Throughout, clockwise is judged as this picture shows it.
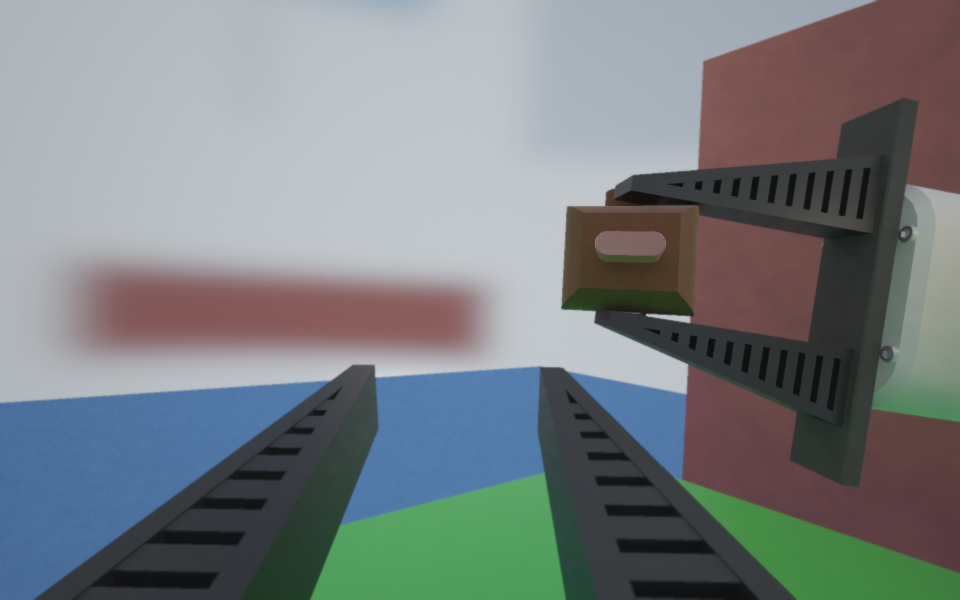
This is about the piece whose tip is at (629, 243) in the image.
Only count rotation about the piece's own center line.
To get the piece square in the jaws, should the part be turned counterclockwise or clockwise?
Clockwise

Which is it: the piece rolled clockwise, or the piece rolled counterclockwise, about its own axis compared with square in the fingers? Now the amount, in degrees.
6° counterclockwise
